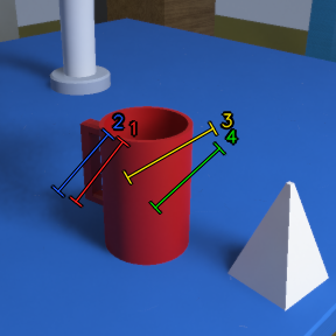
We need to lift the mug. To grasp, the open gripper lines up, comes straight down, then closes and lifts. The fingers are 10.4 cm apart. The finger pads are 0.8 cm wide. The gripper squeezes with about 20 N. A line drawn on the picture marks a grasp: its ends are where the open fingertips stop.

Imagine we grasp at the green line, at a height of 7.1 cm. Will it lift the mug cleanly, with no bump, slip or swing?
No
